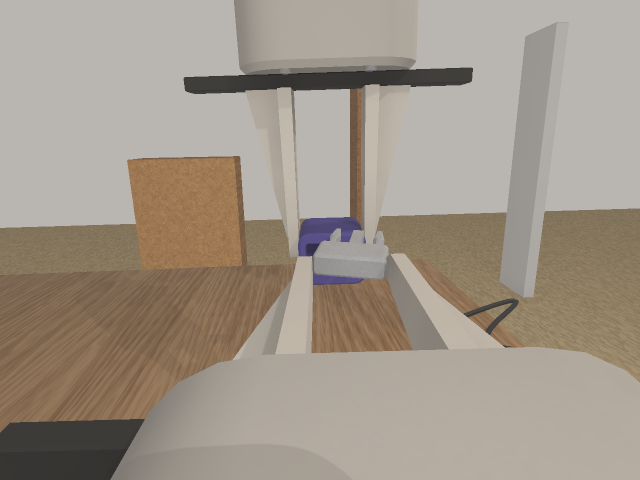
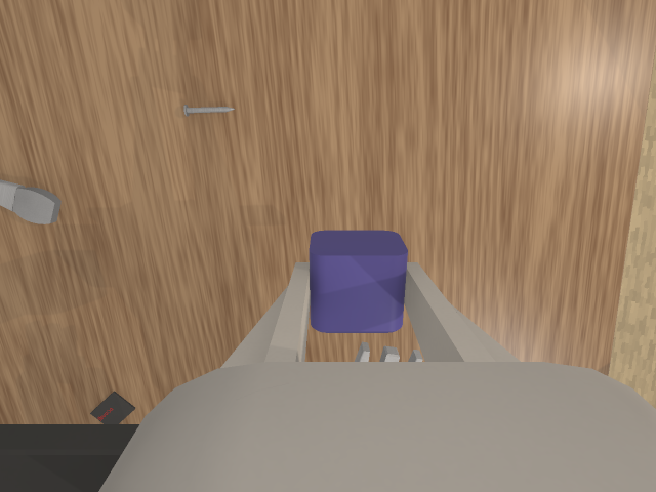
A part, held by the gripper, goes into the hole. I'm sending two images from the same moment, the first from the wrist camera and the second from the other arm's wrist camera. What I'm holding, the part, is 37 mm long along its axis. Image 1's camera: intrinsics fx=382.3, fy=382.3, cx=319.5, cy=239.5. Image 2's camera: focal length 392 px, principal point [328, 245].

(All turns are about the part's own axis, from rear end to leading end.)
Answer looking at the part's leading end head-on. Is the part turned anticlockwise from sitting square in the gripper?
Yes
